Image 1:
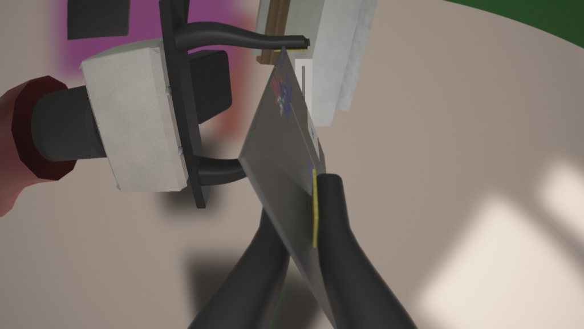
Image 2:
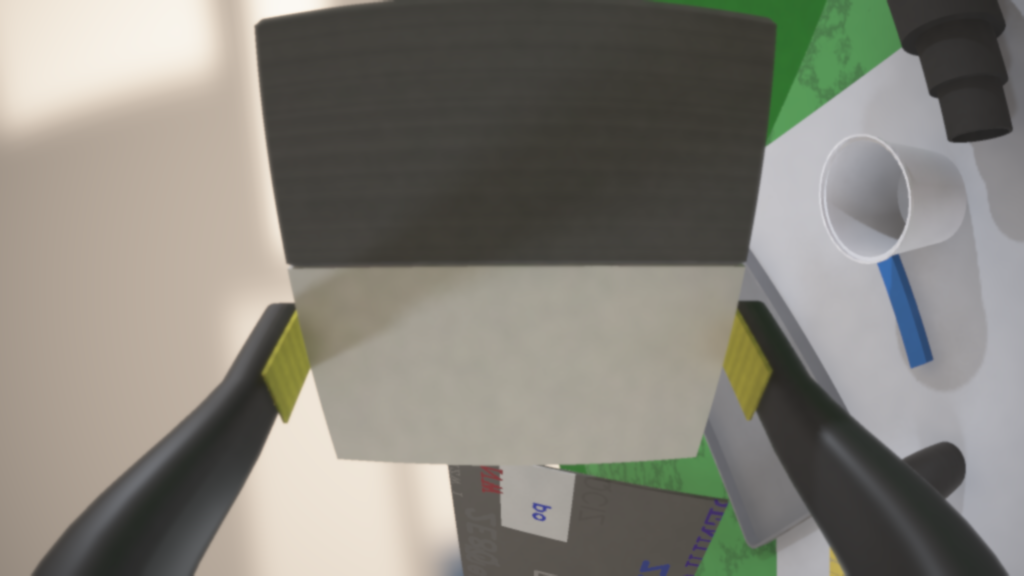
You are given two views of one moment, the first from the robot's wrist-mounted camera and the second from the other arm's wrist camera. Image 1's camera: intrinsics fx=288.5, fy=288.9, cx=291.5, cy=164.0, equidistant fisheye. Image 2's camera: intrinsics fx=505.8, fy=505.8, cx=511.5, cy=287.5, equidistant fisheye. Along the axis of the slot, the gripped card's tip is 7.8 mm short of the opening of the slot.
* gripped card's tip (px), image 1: (305, 104)
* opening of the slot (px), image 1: (303, 122)
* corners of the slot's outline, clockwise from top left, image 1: (302, 68), (305, 68), (304, 168), (301, 168)
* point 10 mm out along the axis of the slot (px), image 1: (303, 131)
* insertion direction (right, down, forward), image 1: [0.04, -0.54, 0.84]
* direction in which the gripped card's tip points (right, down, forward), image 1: [0.04, -0.54, 0.84]
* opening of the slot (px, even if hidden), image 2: (516, 449)
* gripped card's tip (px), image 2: (582, 474)
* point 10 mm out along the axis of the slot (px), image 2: (516, 486)
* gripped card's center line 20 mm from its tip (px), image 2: (574, 536)
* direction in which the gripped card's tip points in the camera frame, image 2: [0.00, -0.89, -0.46]
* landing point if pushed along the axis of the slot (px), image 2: (586, 444)
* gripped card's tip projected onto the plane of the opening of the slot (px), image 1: (305, 98)

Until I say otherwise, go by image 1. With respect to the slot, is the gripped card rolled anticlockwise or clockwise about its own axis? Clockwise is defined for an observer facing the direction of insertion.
anticlockwise

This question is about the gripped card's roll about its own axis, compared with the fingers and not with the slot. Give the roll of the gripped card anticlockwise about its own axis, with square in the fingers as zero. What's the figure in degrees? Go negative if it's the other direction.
19

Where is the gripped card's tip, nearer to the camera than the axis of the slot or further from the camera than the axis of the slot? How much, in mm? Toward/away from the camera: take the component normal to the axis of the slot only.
nearer, 11.9 mm

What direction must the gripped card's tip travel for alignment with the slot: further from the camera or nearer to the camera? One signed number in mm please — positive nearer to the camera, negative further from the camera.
-11.9

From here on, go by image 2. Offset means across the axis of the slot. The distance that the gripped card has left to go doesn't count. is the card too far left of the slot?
no
